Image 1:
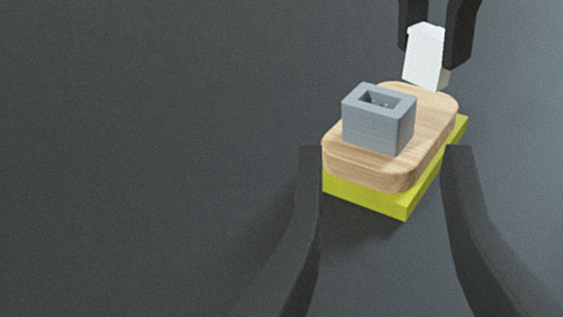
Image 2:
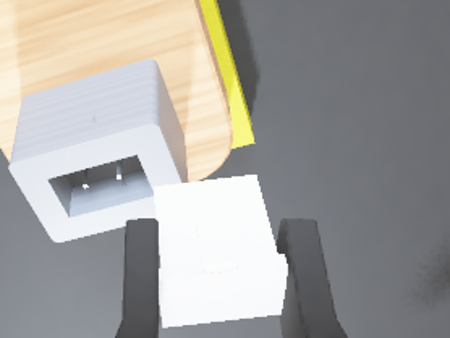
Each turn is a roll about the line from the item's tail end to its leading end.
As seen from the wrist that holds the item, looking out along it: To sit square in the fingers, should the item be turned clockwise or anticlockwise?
clockwise

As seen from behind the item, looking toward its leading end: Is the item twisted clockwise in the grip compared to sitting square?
no

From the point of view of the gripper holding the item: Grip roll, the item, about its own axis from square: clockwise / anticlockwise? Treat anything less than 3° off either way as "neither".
anticlockwise

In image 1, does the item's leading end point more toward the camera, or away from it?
away
